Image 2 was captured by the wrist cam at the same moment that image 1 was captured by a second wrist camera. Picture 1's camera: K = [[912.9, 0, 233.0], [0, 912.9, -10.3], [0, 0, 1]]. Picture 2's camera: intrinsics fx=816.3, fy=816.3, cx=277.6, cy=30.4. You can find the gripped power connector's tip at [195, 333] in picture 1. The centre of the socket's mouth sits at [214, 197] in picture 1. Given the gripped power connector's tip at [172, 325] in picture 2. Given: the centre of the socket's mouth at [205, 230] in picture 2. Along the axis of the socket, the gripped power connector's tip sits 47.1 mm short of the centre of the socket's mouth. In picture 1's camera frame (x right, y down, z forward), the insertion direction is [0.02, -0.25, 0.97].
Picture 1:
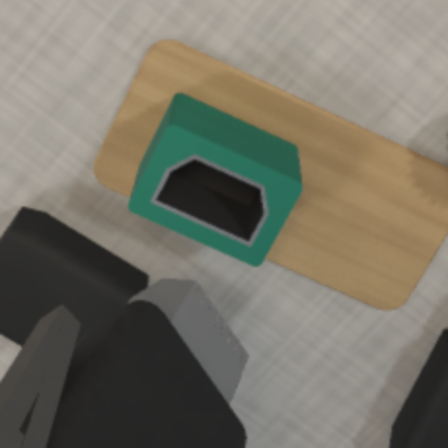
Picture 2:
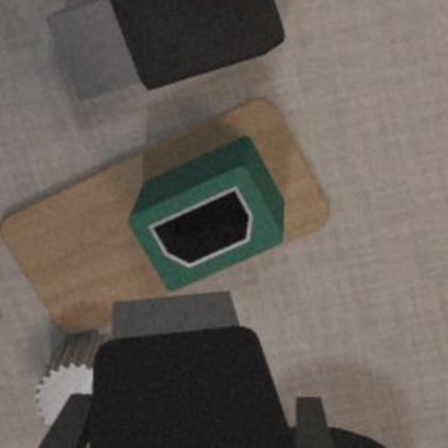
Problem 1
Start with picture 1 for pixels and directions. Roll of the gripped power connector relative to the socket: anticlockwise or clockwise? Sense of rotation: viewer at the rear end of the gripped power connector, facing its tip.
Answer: Clockwise

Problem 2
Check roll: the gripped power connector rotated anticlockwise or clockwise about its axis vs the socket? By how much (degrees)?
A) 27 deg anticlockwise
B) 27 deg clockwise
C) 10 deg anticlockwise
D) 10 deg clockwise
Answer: B

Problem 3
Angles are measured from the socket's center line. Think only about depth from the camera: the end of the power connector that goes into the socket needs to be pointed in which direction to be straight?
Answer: Toward the camera

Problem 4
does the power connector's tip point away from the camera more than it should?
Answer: yes

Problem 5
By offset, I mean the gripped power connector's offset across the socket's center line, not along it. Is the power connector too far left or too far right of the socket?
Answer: left

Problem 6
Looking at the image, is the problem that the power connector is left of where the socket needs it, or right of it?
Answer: It's left of it.

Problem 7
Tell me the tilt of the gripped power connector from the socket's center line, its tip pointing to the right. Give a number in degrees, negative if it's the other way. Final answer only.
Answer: 13

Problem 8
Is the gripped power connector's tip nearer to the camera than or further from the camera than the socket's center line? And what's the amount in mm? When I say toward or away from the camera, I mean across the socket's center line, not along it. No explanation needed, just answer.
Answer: 3.6 mm further

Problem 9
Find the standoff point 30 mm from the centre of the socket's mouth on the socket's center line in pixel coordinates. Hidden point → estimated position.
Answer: [208, 266]

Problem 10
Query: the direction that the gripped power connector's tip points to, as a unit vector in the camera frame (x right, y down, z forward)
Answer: [0.24, -0.14, 0.96]

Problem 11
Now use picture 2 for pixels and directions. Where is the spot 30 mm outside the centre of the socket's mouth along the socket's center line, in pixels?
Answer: [191, 294]

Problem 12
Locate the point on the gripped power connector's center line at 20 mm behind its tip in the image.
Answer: [179, 378]

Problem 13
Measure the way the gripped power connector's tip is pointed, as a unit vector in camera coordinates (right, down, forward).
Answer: [-0.19, -0.13, 0.97]

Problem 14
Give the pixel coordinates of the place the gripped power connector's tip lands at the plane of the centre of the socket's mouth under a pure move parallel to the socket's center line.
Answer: [198, 218]

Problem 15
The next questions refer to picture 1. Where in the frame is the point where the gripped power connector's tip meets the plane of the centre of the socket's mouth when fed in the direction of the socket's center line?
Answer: [207, 210]

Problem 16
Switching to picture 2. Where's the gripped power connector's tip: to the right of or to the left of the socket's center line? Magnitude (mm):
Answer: 2.5 mm left

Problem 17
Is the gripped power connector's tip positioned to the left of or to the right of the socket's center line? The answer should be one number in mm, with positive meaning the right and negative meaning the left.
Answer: -2.5
